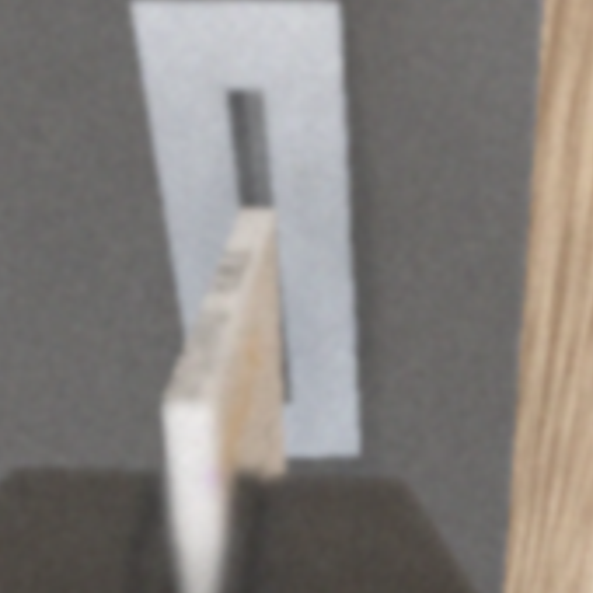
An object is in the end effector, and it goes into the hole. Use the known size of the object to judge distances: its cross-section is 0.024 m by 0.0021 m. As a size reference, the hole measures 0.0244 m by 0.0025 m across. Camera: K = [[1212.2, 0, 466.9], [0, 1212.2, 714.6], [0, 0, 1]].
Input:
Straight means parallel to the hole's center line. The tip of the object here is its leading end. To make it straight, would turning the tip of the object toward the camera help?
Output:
Yes
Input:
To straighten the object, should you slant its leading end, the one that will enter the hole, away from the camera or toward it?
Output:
toward
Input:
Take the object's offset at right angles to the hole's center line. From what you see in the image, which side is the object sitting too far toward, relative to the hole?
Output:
The right
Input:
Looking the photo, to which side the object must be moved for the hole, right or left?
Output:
Left
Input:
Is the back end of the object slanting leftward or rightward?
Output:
It slants leftward.
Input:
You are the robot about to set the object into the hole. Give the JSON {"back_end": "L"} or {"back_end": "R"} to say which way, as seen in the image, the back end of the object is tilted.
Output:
{"back_end": "L"}
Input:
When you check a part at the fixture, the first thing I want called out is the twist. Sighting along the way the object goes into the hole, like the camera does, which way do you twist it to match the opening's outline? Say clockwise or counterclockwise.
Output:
counterclockwise
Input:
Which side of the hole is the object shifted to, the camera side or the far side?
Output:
The far side, 3.4 mm.
